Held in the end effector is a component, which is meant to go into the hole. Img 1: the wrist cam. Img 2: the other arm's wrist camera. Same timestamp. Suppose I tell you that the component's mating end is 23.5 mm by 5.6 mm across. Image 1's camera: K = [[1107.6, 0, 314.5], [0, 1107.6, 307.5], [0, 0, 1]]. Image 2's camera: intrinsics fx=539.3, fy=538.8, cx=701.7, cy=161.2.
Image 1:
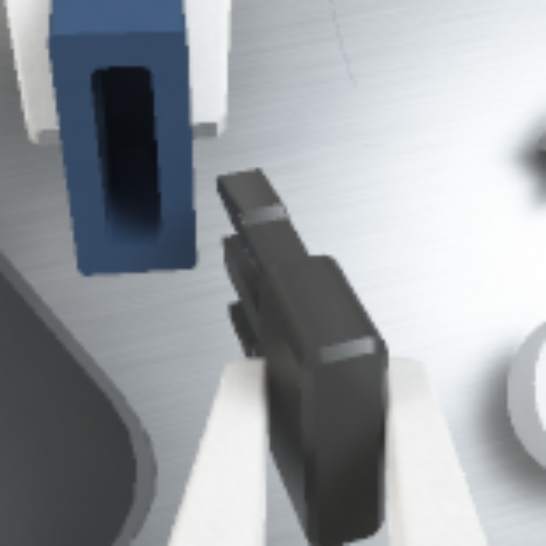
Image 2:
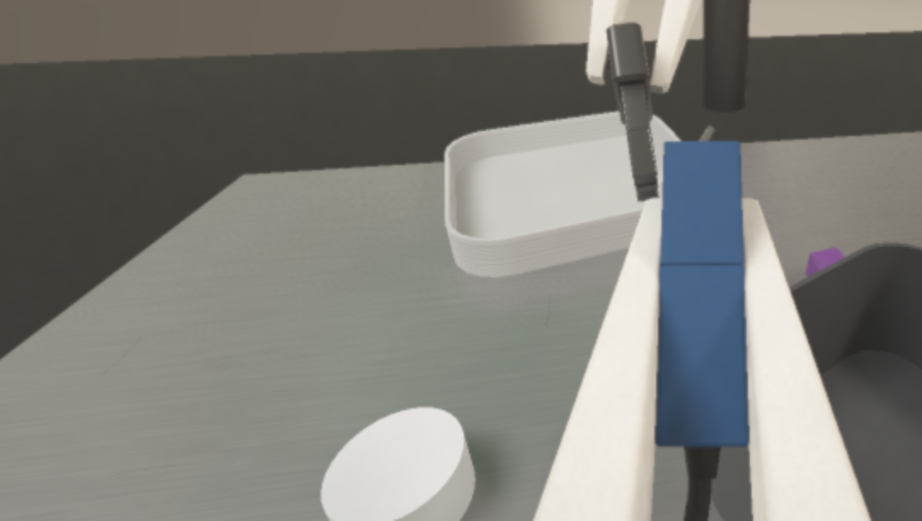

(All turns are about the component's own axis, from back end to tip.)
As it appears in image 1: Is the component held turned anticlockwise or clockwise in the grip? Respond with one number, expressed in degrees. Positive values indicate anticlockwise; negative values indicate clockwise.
+1

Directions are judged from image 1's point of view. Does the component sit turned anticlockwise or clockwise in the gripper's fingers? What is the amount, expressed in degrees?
anticlockwise, 1 degree
